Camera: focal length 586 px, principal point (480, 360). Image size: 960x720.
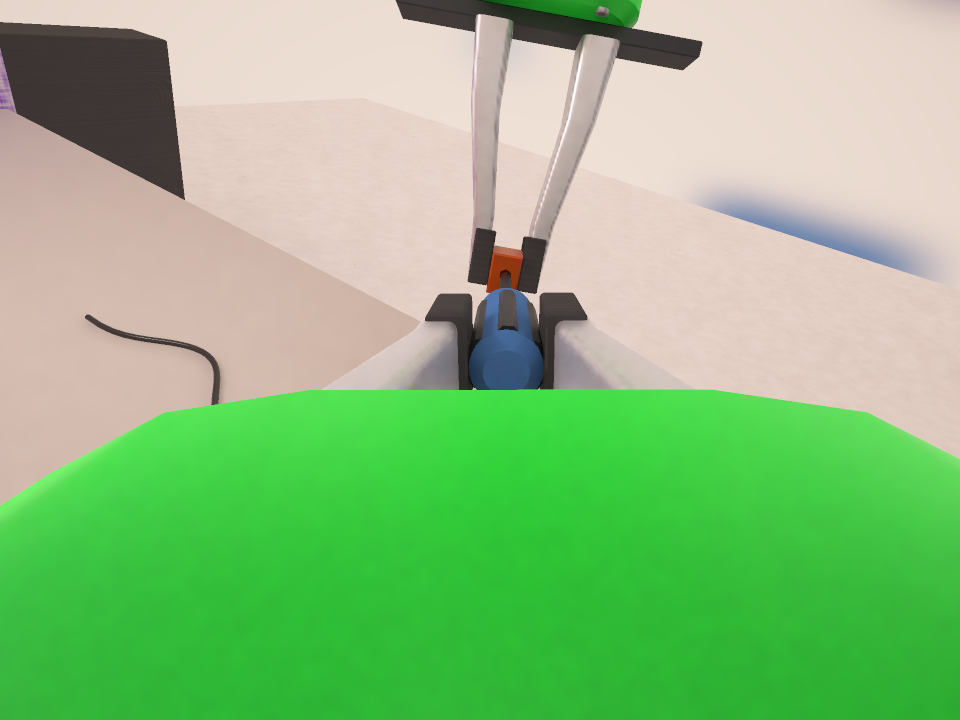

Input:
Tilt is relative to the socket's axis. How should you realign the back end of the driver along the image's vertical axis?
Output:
Tilt it down
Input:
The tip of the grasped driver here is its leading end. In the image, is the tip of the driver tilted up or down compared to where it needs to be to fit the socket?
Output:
down
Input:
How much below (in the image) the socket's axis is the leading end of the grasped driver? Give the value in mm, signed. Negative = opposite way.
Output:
0
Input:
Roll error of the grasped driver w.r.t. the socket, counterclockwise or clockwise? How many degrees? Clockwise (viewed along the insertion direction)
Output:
0°
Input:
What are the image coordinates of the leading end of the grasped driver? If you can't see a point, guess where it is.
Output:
(505, 276)
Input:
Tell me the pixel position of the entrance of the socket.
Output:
(505, 275)
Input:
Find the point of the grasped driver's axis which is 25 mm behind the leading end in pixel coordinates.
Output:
(505, 288)
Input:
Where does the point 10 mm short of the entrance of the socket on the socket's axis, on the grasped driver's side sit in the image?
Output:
(505, 281)
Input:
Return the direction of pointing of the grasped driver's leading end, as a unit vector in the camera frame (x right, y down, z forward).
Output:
[0.04, -0.30, 0.95]
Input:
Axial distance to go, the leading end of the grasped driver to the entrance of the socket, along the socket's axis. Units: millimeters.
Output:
Unclear from nearly end-on: probably 0 to 7 mm. A side view would help.
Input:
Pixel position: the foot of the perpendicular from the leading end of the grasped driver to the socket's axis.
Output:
(505, 276)
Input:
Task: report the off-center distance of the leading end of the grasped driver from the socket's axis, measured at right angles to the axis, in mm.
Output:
0
